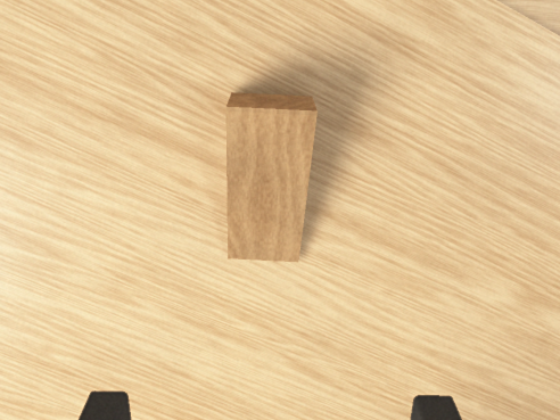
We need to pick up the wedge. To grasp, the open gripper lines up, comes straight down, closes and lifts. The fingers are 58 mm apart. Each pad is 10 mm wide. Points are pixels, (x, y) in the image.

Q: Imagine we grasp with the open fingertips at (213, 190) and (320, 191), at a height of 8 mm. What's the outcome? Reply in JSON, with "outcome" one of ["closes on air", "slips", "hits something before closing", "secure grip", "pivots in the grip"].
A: {"outcome": "secure grip"}
